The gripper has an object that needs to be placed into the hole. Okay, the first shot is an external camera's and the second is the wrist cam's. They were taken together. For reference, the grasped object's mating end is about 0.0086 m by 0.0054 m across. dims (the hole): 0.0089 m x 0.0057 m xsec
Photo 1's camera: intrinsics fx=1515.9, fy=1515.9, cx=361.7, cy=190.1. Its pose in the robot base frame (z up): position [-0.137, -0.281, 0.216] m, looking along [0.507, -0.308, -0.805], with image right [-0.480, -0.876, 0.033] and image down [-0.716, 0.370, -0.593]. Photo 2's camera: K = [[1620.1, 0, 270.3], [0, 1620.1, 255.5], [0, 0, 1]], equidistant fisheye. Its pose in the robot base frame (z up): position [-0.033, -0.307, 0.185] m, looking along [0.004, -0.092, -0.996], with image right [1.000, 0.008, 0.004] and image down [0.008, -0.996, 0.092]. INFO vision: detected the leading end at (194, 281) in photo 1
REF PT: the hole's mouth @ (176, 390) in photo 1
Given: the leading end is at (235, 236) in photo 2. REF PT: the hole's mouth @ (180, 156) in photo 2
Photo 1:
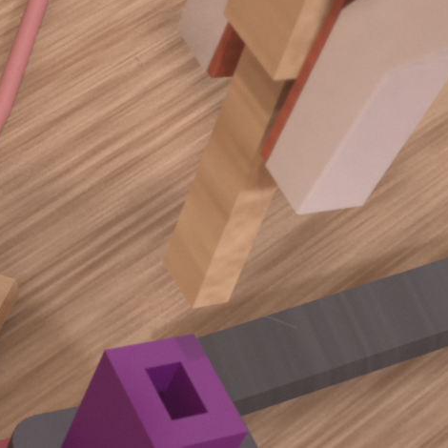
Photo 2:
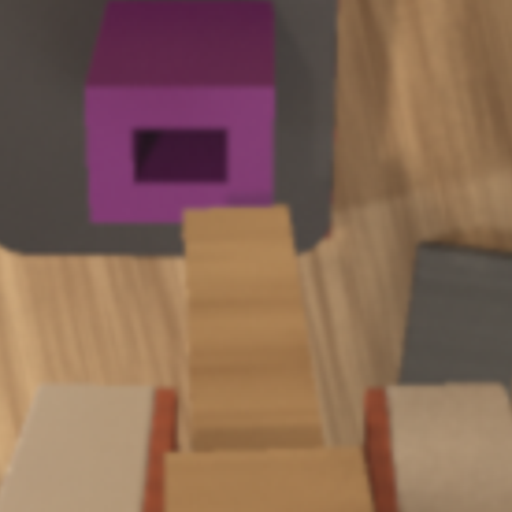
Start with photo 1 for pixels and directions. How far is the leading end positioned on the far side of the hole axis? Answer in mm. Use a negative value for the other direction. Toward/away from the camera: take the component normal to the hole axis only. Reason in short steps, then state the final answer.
Photo 1: leading end at (194, 281), hole at (176, 390)
Photo 2: leading end at (235, 236), hole at (180, 156)
Let g be the gap along the axis, d the offset away from photo 1's camera, and s the offset to the right in photo 1
s ≈ -4.2 mm
In photo 1 it looks 13.6 mm out along the axis: 0.68 g + 0.74 d + 0.01 s = 13.6
In photo 2 it looks 5.4 mm across the axis (right is positive): 0.78 d - 0.63 s = 5.4
Solving: g = 16.2 mm, d = 3.5 mm
Answer: 3.5
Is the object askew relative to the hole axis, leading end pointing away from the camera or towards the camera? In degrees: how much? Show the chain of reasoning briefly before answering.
If it were straight, the object would be seen about 46° from end-on
It's seen about 49° from end-on
Its tail end leans 49 - 46 = 3° away from the camera, so its leading end points towards the camera
Answer: Towards, 3°
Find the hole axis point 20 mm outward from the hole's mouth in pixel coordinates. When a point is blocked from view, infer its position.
(225, 294)
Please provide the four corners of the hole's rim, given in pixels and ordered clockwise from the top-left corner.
(144, 368), (180, 361), (208, 412), (171, 420)
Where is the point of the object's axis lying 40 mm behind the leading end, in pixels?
(293, 38)
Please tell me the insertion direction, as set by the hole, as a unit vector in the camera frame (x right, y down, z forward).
[-0.39, 0.69, 0.61]
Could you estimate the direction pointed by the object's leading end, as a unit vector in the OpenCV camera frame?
[-0.35, 0.73, 0.58]
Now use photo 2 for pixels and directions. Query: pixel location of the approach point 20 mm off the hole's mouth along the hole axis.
(168, 262)
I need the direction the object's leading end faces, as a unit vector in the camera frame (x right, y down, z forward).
[-0.06, -0.48, 0.88]
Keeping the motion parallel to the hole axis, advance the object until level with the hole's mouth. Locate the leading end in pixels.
(239, 153)
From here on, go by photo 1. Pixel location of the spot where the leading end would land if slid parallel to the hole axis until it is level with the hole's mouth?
(157, 359)
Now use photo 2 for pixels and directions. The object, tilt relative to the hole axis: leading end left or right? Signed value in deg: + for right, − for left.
-4
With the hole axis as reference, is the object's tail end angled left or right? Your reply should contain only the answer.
Right
